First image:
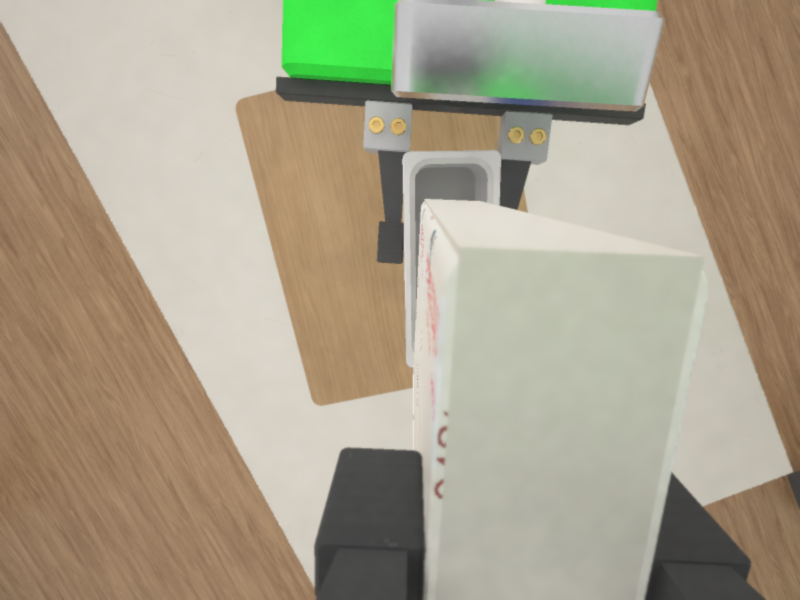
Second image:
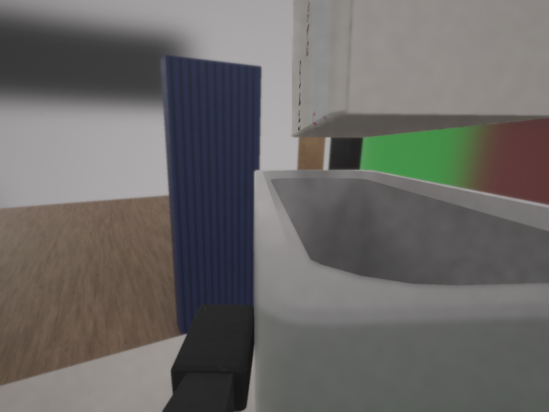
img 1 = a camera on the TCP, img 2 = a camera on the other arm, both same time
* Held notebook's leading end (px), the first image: [446, 297]
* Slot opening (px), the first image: [450, 265]
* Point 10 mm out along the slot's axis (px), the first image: [453, 270]
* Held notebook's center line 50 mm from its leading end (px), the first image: [461, 348]
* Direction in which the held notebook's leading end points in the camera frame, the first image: [0.02, -0.25, 0.97]
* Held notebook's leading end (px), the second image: [356, 132]
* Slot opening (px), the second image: [358, 186]
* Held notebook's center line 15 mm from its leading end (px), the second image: [361, 39]
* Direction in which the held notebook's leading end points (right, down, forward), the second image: [-0.01, 0.98, 0.19]
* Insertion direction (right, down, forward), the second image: [-0.01, 0.98, 0.19]
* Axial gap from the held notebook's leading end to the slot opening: 0.0086 m
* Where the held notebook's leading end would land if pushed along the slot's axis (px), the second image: [353, 180]
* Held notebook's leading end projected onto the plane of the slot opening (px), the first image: [444, 291]
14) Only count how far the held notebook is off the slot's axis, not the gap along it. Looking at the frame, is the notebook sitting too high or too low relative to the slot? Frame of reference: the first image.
Too low
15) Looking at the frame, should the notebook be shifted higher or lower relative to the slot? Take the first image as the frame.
Higher
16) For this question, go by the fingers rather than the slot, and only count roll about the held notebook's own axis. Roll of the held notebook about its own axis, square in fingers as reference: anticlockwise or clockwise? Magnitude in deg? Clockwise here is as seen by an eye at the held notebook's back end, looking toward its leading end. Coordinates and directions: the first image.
0°
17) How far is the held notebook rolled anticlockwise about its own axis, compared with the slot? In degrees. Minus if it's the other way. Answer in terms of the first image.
-3
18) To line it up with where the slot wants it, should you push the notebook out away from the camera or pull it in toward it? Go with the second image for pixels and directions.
Pull in
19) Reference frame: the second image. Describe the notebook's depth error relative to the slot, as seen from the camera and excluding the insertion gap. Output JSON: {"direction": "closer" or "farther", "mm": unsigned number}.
{"direction": "farther", "mm": 9.3}
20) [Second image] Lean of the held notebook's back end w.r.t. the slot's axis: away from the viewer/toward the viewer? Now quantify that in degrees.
0°
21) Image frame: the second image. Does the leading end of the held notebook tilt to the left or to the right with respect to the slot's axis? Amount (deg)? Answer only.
0°
